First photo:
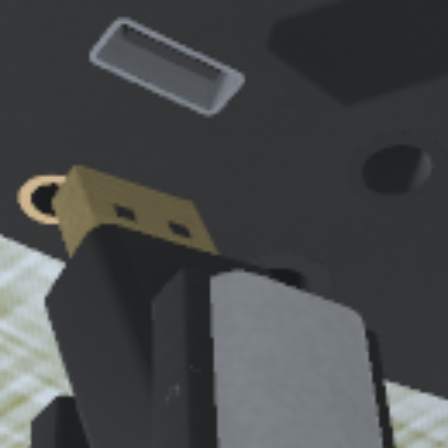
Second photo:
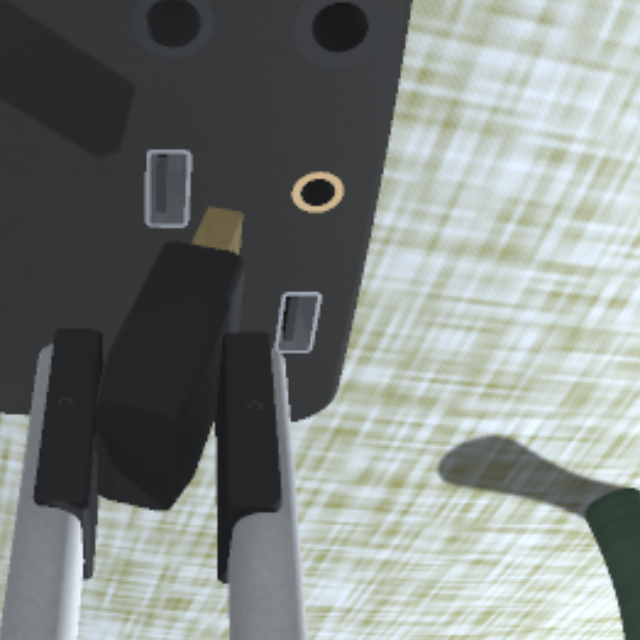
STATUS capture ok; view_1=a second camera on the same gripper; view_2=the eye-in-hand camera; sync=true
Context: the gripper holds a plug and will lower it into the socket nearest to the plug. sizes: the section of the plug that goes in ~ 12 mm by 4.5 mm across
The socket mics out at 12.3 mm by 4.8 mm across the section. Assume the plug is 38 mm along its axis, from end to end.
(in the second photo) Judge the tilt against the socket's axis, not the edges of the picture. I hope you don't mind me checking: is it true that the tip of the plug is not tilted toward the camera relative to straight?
Yes
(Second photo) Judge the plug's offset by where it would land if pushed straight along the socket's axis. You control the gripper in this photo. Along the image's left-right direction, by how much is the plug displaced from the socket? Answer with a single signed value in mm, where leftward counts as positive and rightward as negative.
-7.0 mm
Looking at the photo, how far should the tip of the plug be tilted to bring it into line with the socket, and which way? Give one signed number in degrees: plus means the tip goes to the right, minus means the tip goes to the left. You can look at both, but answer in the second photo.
-14°
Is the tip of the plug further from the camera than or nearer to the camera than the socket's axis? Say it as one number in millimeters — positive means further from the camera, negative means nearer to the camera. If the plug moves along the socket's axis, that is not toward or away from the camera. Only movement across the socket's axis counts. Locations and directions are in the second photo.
0.5
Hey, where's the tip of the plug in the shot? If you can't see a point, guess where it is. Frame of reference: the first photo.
(122, 202)
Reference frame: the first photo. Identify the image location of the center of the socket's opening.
(167, 68)
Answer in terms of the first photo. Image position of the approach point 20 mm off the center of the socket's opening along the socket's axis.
(169, 228)
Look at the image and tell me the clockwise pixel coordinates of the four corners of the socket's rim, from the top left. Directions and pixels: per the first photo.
(121, 21), (239, 78), (210, 111), (93, 57)
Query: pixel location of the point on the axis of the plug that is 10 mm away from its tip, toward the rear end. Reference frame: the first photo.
(152, 273)
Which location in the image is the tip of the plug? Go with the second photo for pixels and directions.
(222, 248)
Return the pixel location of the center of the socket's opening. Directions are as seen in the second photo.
(167, 189)
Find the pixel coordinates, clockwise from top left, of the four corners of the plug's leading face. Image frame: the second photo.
(208, 205), (243, 211), (236, 289), (202, 283)
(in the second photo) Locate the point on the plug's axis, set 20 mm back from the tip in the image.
(182, 345)
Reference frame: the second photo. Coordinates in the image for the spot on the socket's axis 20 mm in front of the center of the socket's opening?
(165, 294)
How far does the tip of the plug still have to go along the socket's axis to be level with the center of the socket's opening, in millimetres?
11.3 mm
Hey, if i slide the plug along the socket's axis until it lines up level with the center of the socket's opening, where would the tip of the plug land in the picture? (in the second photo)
(220, 191)
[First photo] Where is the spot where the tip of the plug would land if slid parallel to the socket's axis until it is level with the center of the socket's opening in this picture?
(124, 115)
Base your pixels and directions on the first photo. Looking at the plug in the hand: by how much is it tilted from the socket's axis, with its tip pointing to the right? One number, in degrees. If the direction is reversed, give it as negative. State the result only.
-14
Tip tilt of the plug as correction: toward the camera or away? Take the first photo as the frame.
As correction, the tip should be tilted 9° toward the camera.
